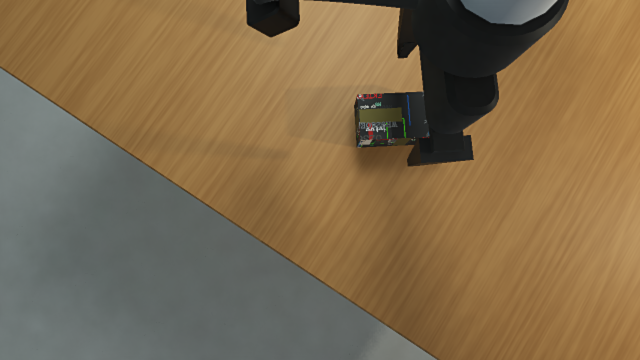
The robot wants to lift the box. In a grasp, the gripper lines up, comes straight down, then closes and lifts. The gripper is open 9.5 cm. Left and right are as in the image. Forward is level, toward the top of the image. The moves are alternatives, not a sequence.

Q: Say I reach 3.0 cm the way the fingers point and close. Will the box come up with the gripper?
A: Yes

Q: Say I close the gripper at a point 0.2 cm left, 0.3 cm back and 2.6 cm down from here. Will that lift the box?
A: Yes.

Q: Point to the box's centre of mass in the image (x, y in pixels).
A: (398, 120)

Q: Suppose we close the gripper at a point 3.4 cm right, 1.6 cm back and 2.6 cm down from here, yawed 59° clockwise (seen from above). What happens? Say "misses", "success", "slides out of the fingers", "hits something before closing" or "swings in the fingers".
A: slides out of the fingers

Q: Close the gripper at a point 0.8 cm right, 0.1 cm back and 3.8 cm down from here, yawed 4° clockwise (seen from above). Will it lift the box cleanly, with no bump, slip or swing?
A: Yes.

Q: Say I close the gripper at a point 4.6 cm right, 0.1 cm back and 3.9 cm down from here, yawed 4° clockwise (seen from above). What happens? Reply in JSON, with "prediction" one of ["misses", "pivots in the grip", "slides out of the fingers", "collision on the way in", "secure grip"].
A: {"prediction": "secure grip"}

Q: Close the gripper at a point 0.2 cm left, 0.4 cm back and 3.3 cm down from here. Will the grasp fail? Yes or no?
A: No

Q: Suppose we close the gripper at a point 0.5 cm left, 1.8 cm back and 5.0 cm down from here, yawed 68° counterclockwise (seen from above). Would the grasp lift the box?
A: No

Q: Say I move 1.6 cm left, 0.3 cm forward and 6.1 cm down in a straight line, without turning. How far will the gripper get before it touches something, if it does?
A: About 5.9 cm

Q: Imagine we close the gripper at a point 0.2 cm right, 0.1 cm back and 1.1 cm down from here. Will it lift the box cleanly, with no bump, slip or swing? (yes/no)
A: no

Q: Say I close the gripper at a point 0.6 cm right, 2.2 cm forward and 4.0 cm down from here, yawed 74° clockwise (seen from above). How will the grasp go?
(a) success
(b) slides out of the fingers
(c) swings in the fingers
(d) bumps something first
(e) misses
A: d

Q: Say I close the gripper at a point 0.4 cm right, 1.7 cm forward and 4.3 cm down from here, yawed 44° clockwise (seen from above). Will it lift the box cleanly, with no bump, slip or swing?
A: No
